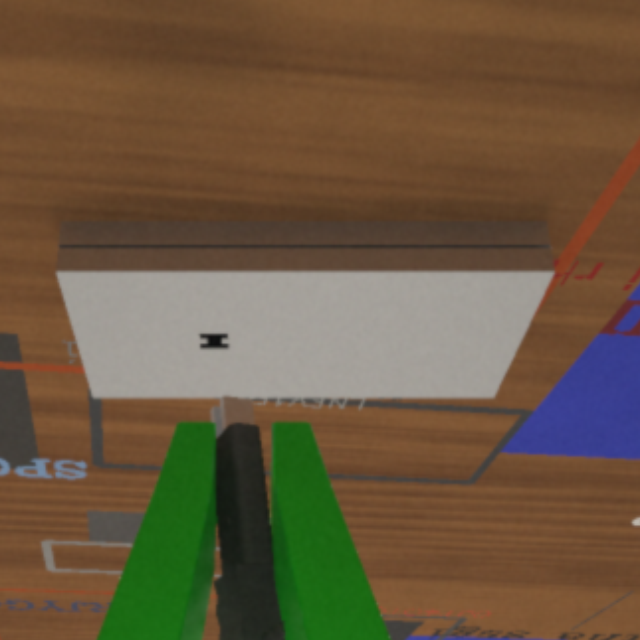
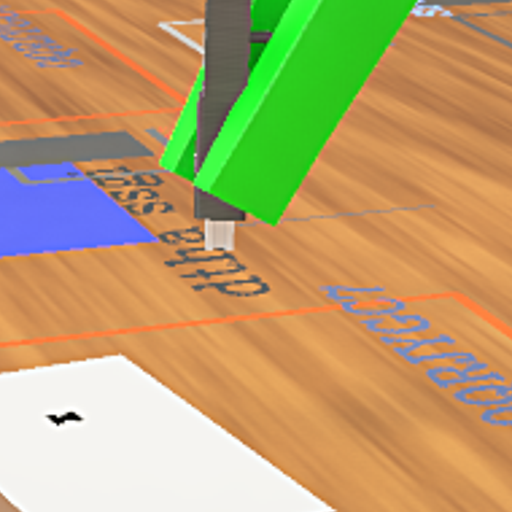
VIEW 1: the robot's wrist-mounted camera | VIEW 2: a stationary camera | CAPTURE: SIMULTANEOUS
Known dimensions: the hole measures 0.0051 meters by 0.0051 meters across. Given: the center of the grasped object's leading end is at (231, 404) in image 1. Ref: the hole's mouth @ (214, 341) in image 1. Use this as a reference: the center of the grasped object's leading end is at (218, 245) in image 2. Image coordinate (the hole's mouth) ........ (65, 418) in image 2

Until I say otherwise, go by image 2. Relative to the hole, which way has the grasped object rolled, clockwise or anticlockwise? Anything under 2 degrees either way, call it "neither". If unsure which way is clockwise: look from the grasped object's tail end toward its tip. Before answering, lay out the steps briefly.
Across its tip, its midline runs from (204, 245) to (232, 246)
Matched to the hole, that would run from (206, 247) to (231, 243)
So it's rolled about 25° clockwise
Answer: clockwise

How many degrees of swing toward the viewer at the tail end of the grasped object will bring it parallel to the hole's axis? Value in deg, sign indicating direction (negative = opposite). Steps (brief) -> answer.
Tip at (218, 245)
30 mm back along its center line: (225, 77)
If it were straight, that would be at (217, 72)
The difference has a component of 3.7 px toward the viewer
At about 1.4 px/mm, that's 3.7 / 1.4 = 2.6 mm
Its tail end leans asin(2.6 / 30) = 5° that way, so its tip points away from the viewer
Answer: -5

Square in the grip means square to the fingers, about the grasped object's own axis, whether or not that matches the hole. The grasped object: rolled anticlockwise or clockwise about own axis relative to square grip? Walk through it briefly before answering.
Across its tip, its midline runs from (204, 245) to (232, 246)
Square in the fingers, that would run from (206, 247) to (231, 243)
So it's rolled about 25° clockwise
Answer: clockwise

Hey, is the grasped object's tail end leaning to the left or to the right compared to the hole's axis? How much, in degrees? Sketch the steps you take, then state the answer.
Tip at (218, 245)
30 mm back along its center line: (225, 77)
If it were straight, that would be at (217, 72)
The difference has a component of 7.1 px to the right
At about 5.99 px/mm, that's 7.1 / 5.99 = 1.2 mm
Its tail end leans asin(1.2 / 30) = 2° that way, so its tip points to the left
Answer: 2 degrees right

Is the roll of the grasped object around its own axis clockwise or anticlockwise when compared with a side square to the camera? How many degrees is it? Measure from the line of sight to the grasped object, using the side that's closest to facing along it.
Can't tell exactly from this view: probably between 38 degrees clockwise and 7 degrees anticlockwise. A closer look or another angle would help.

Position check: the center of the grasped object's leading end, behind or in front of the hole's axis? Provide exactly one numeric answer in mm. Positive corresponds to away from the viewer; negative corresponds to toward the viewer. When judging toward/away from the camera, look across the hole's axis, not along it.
+8.1

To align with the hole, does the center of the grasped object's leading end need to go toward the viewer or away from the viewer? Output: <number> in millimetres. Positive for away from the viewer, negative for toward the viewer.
-8.1
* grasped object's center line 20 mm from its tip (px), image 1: (243, 528)
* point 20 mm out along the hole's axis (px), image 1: (212, 437)
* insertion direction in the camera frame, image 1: [0.00, -0.91, 0.41]
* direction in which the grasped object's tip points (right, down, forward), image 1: [-0.10, -0.91, 0.41]
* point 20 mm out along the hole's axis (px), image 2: (61, 307)
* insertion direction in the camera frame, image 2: [-0.02, 0.91, 0.41]
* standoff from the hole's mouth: 28.3 mm
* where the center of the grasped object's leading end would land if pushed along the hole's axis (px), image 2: (219, 399)
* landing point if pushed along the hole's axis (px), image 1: (231, 250)
